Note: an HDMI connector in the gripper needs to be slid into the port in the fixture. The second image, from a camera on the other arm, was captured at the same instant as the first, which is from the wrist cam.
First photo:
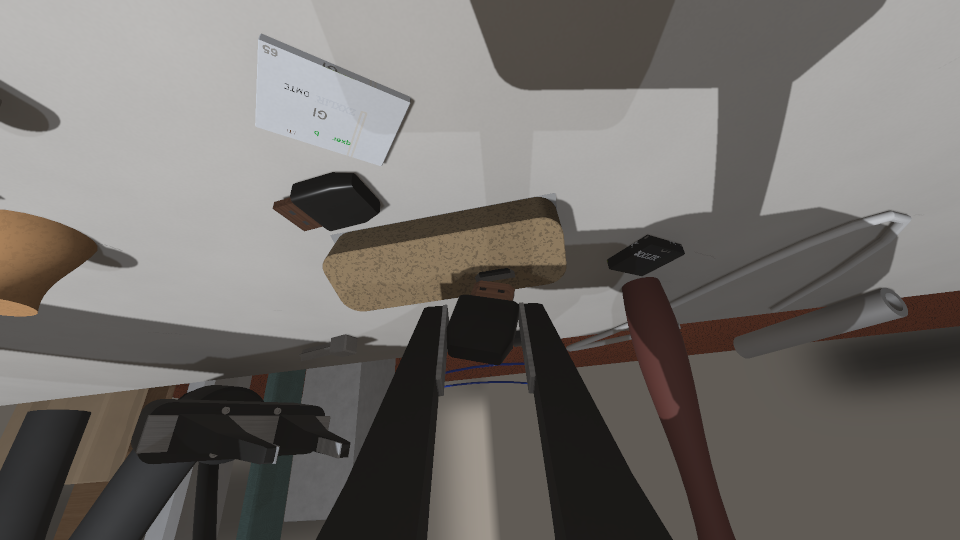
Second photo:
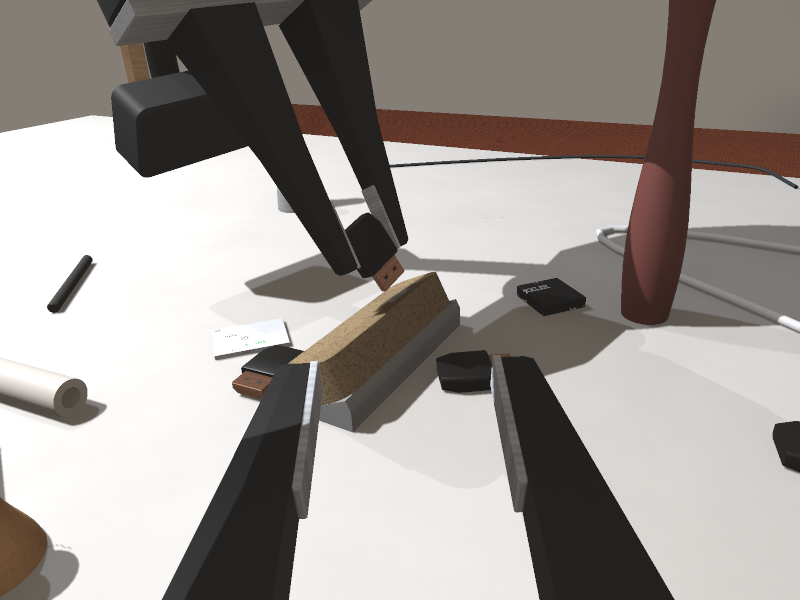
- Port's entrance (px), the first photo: (494, 275)
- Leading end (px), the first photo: (494, 286)
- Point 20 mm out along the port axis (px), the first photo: (494, 314)
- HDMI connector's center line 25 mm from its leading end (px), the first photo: (477, 343)
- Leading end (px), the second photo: (392, 281)
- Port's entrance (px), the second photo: (398, 295)
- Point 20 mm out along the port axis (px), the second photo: (378, 252)
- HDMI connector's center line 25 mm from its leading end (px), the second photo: (360, 232)
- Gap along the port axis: 6.4 mm
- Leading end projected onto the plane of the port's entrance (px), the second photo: (398, 295)
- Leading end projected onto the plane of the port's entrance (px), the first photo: (494, 275)

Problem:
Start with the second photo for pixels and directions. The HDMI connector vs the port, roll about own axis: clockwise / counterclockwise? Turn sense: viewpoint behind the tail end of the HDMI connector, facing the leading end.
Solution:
Clockwise

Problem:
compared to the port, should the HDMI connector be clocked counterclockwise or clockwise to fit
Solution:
counterclockwise

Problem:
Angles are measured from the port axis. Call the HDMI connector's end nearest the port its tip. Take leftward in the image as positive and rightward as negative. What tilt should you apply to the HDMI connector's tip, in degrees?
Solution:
7°

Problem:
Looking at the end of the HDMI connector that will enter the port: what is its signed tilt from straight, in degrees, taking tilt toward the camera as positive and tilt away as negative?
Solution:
-9°
